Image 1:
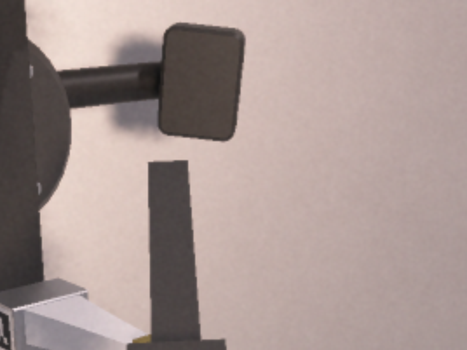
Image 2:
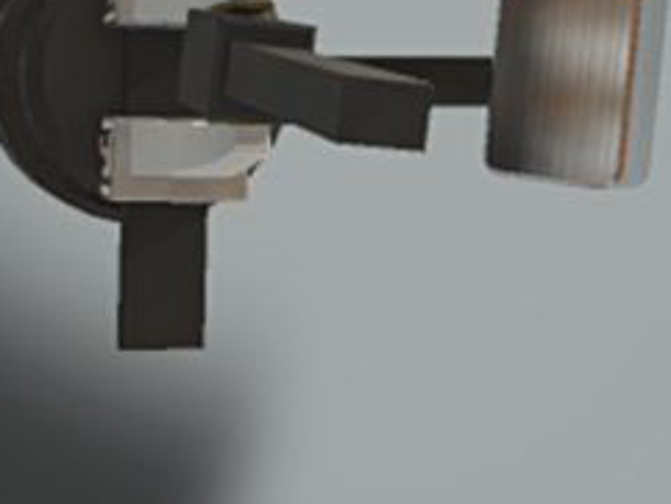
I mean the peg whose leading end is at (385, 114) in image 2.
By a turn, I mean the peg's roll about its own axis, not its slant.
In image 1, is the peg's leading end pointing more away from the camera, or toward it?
away

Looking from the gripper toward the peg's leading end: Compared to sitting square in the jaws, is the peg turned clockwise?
no

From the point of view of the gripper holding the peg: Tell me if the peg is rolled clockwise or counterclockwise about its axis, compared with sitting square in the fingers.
counterclockwise
